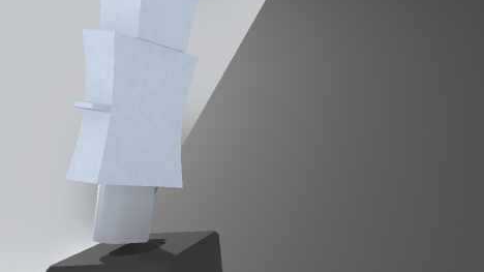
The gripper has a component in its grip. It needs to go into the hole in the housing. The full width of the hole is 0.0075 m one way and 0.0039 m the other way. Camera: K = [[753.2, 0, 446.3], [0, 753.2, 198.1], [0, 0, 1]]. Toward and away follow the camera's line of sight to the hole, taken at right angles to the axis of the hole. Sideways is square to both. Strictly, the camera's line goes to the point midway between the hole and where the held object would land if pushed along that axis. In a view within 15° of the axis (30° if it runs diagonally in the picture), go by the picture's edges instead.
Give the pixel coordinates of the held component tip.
(121, 241)
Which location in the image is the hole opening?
(139, 246)
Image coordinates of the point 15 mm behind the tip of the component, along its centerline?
(138, 97)
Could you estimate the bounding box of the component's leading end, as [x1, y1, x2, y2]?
[92, 238, 148, 244]
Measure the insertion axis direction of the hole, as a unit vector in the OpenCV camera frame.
[0.05, 0.99, 0.15]
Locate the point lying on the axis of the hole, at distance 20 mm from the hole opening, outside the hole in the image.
(116, 51)
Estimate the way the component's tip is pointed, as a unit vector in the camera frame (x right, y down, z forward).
[-0.13, 0.99, 0.03]
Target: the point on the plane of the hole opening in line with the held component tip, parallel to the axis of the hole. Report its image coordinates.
(121, 248)
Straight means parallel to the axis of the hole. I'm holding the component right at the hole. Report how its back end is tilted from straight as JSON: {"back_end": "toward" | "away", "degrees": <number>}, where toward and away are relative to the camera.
{"back_end": "away", "degrees": 3}
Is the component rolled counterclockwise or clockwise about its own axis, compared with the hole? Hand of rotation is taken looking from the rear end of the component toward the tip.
clockwise
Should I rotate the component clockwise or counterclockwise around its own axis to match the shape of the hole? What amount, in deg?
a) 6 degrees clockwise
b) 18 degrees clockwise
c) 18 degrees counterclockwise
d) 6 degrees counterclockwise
c
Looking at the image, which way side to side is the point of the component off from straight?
Left
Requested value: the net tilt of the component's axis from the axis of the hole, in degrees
13
